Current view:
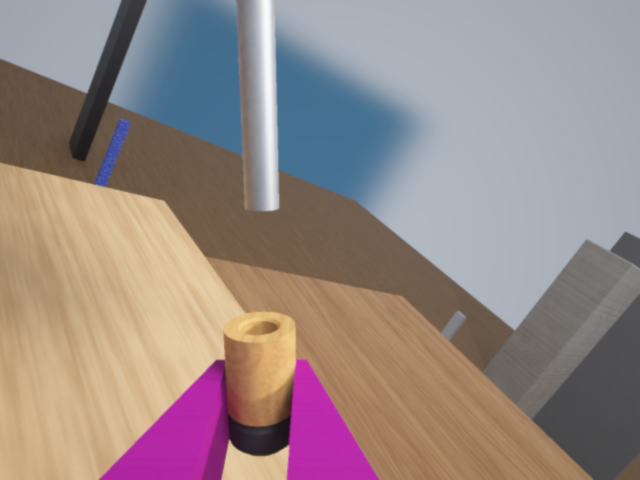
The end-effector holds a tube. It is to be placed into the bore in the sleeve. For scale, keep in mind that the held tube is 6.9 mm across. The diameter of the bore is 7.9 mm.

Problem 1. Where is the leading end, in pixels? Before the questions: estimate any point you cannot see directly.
(262, 208)
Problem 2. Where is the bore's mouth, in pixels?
(259, 325)
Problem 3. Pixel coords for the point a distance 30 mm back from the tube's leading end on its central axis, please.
(256, 49)
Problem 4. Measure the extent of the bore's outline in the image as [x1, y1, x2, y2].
[240, 318, 277, 333]
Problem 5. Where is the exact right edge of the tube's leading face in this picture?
(279, 207)
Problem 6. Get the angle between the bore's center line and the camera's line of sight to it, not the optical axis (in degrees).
65°
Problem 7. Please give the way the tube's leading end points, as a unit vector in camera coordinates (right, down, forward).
[0.00, 0.97, 0.24]
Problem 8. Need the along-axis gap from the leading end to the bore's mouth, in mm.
25.2 mm
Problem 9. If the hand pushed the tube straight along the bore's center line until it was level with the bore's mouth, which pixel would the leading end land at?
(265, 322)
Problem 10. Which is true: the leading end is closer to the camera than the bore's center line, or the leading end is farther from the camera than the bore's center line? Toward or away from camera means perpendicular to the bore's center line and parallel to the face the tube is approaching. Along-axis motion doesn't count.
farther
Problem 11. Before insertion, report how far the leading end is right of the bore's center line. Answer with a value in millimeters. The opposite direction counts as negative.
1.3
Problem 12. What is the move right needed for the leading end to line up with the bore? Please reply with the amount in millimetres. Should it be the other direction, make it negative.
-1.3
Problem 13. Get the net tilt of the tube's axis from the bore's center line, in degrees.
0°
